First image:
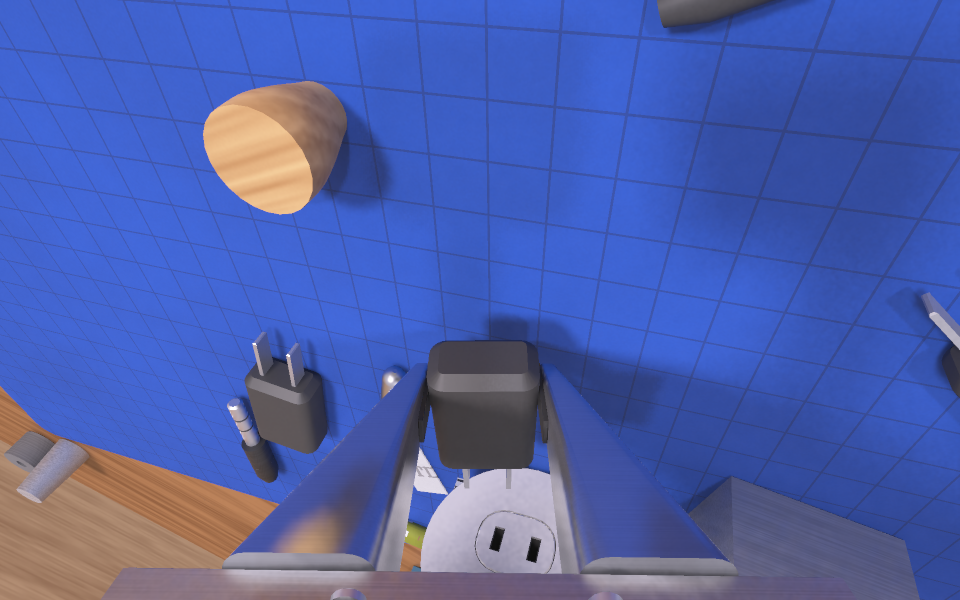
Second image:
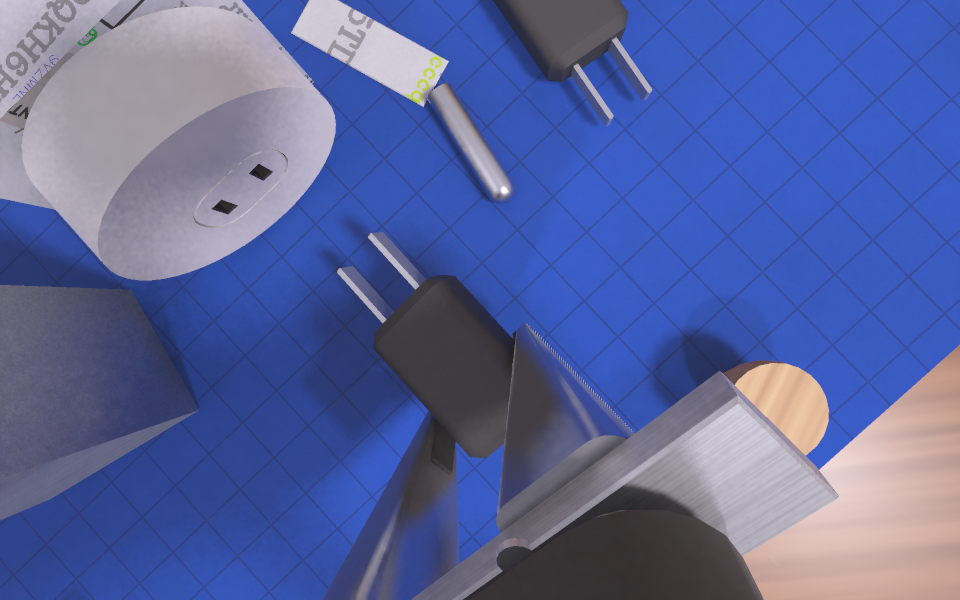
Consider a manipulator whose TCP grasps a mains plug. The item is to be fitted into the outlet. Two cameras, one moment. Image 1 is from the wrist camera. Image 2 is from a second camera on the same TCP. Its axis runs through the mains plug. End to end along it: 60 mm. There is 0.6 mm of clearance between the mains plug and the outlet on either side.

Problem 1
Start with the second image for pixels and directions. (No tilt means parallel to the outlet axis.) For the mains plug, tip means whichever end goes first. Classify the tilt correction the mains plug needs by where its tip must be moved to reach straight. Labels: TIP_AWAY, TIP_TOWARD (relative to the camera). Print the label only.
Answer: TIP_TOWARD
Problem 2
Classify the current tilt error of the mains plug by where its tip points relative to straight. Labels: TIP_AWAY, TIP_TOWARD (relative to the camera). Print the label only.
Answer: TIP_AWAY
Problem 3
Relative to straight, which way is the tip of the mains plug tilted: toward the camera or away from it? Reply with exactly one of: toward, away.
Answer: away
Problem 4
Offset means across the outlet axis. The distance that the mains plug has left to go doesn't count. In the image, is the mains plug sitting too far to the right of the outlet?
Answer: Yes
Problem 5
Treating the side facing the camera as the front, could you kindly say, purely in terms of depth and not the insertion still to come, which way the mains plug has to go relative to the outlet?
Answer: Toward the front
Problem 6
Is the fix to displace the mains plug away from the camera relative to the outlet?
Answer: No
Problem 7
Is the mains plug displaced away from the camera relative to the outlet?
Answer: Yes
